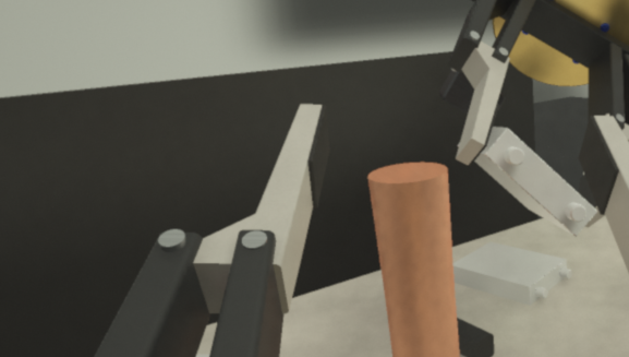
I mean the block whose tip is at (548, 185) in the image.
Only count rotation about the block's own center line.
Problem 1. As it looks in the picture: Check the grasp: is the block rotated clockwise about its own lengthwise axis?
Yes
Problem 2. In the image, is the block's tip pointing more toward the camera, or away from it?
Toward
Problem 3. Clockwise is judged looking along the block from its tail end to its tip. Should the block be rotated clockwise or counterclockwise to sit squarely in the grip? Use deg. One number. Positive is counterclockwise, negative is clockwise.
-14
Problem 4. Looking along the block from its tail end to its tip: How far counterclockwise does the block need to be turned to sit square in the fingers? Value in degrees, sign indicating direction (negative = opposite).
-14
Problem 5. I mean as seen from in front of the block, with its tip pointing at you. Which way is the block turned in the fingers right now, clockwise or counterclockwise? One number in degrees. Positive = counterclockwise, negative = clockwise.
-14
